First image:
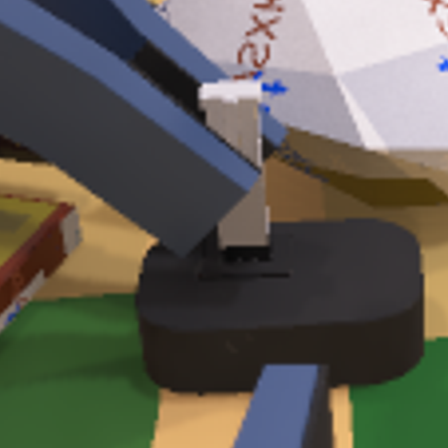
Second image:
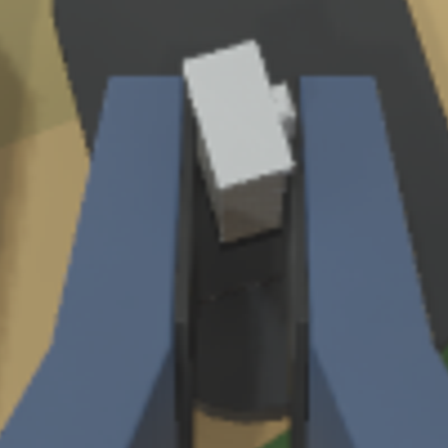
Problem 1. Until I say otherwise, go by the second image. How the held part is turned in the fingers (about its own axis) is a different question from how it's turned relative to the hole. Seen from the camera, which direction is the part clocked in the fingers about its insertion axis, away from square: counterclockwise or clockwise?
counterclockwise
